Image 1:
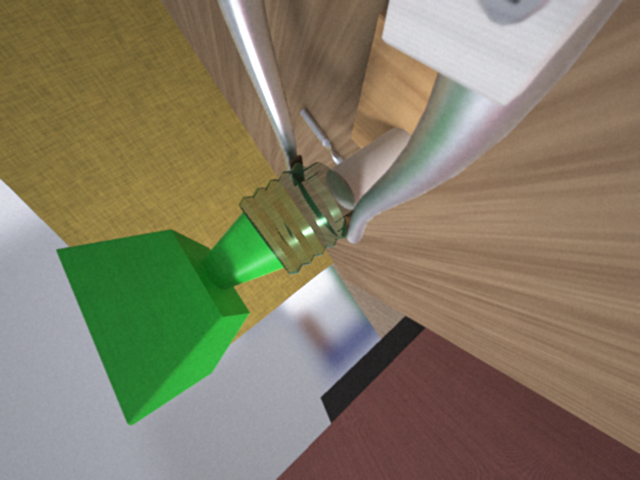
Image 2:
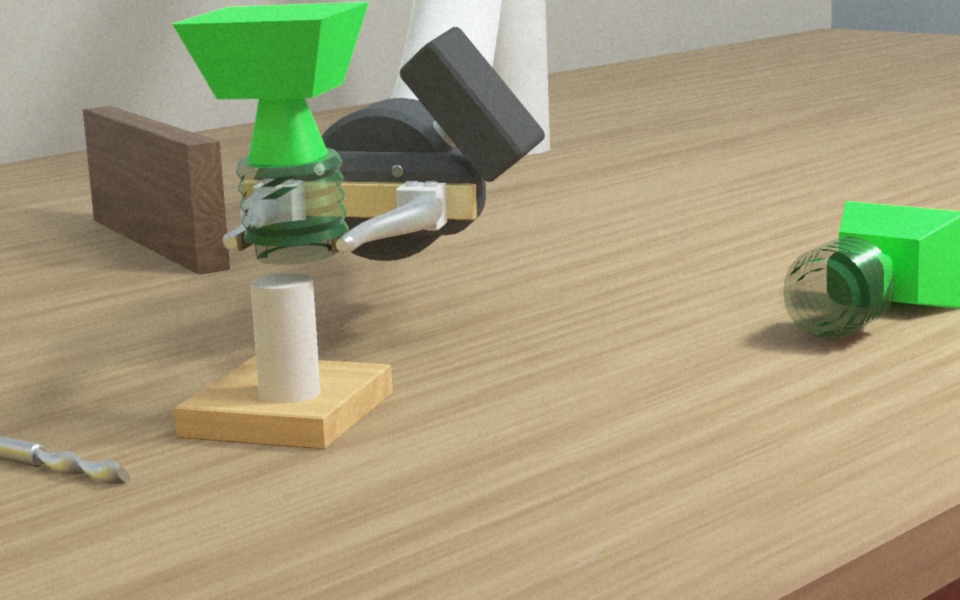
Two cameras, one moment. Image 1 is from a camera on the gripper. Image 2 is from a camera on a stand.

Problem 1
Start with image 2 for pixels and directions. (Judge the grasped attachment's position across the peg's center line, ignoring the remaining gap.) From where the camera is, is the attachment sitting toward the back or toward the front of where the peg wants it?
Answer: back
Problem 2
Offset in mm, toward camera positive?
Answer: -8 mm
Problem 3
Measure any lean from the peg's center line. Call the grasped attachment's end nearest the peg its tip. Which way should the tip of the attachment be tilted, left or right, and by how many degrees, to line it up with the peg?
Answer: Left, 2 degrees
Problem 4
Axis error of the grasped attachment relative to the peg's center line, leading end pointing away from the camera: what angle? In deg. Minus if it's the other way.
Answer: +2
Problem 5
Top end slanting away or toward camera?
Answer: toward
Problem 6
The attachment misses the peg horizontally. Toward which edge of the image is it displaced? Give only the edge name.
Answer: right
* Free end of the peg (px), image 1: (340,190)
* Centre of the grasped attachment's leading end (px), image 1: (333,193)
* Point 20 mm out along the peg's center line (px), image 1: (309,212)
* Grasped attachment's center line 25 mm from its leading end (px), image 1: (288,224)
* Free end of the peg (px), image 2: (281,280)
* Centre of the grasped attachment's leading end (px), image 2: (298,253)
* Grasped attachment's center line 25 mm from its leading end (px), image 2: (291,188)
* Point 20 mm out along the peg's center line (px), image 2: (277,228)
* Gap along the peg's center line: 0.8 cm
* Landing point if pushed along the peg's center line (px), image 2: (299,274)
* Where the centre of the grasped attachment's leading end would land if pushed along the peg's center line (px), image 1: (346,184)
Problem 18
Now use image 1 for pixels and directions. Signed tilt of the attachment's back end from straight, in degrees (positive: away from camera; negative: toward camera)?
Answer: +3°
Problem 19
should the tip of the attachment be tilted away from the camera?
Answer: yes
